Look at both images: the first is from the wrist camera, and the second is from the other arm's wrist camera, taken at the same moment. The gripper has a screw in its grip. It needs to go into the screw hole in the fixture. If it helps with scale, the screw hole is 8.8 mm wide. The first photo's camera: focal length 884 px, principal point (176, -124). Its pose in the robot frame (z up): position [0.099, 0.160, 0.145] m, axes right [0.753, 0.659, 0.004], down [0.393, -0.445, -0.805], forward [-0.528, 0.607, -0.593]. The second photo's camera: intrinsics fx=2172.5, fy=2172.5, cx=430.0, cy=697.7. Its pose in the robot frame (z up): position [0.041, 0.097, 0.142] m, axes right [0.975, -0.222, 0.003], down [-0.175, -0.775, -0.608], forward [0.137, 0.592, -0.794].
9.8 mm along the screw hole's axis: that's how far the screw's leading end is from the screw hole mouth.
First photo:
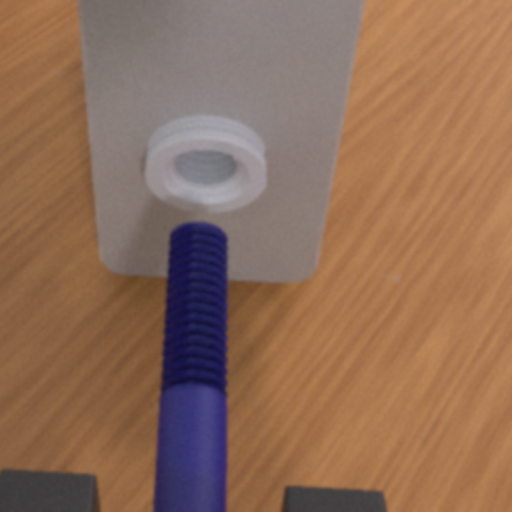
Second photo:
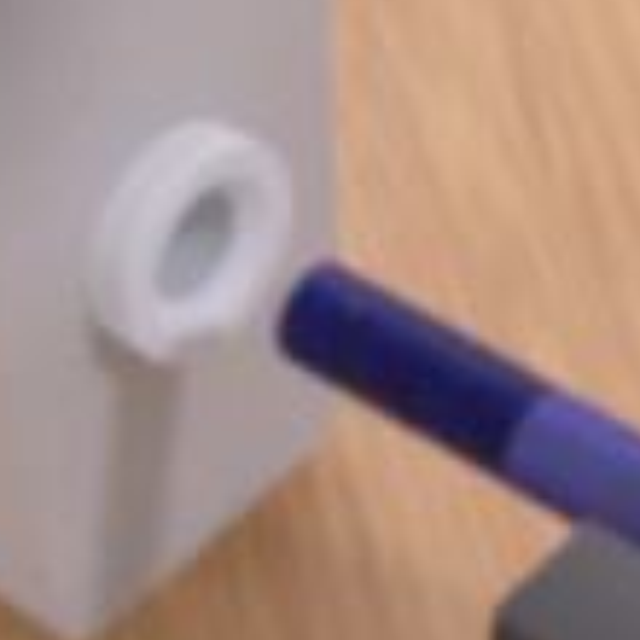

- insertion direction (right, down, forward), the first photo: [0.05, -0.59, 0.80]
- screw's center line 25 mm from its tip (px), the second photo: (594, 472)
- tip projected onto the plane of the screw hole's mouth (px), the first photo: (200, 172)
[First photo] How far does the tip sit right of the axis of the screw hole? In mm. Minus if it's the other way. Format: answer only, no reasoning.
-0.7
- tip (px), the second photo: (308, 309)
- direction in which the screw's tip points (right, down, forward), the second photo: [-0.78, -0.50, 0.38]
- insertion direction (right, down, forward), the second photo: [-0.78, -0.50, 0.38]
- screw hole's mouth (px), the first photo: (205, 177)
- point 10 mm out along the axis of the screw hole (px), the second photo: (317, 316)
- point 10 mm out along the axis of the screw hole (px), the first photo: (203, 242)
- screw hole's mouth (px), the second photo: (213, 256)
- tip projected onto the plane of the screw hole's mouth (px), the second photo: (205, 250)
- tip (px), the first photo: (198, 236)
